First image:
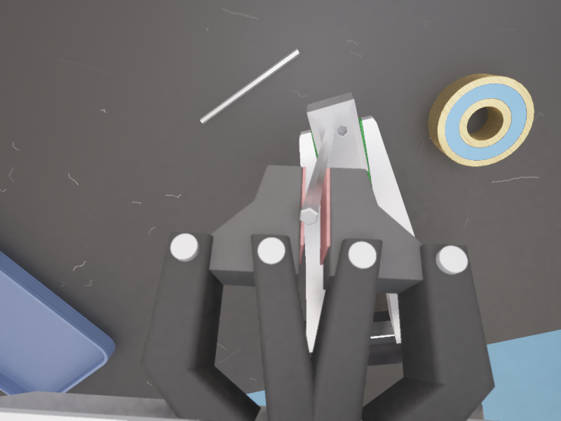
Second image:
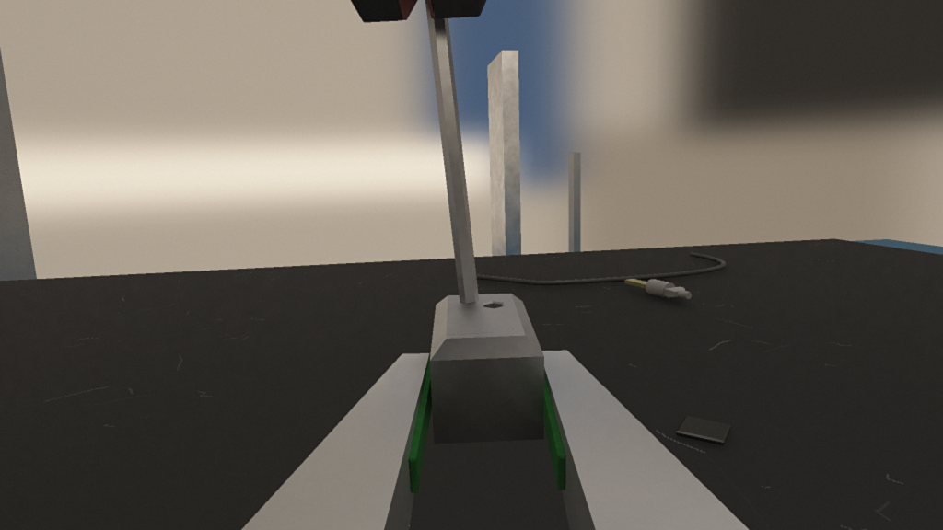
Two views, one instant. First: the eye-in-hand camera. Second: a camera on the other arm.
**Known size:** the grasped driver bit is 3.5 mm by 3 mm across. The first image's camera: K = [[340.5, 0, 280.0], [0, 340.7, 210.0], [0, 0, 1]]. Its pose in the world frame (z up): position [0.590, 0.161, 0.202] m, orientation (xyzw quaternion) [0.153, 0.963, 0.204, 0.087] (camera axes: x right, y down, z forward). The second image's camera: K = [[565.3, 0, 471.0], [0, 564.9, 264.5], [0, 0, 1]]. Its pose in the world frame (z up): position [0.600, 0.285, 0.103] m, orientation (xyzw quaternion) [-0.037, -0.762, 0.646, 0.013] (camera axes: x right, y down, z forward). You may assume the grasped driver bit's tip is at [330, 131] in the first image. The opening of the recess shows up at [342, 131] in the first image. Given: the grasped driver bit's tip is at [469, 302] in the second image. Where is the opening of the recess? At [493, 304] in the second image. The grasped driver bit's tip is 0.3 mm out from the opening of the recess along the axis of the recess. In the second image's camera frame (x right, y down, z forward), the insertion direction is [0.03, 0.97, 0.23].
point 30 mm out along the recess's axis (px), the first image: [350, 161]
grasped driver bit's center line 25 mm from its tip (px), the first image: [325, 150]
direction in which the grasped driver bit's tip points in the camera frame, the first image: [0.18, -0.42, 0.89]
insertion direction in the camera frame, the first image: [0.09, -0.48, 0.87]
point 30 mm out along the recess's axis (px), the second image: [489, 130]
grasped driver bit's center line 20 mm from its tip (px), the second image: [457, 190]
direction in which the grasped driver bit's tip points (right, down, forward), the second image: [0.11, 0.98, 0.15]
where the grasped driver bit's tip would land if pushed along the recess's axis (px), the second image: [469, 303]
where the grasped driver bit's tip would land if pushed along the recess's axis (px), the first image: [330, 131]
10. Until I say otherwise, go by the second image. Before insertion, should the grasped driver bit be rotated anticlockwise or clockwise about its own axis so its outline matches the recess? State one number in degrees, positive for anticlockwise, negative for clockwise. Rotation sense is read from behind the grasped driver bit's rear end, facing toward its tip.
22
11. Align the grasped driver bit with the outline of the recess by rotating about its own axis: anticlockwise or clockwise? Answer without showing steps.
anticlockwise
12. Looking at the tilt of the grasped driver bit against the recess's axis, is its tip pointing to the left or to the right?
right
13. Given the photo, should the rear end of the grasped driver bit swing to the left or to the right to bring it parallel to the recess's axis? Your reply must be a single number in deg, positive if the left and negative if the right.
-5
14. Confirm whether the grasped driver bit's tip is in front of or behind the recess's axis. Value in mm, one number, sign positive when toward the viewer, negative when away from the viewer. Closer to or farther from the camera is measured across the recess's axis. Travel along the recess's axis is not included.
-0.9
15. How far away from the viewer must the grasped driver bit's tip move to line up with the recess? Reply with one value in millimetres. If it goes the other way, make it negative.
-0.9
